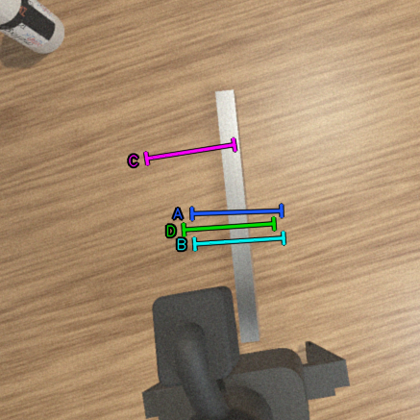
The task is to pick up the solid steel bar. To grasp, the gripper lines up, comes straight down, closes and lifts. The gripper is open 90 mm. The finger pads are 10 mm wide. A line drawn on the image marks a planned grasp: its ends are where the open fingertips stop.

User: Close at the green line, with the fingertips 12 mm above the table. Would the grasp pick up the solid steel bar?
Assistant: Yes
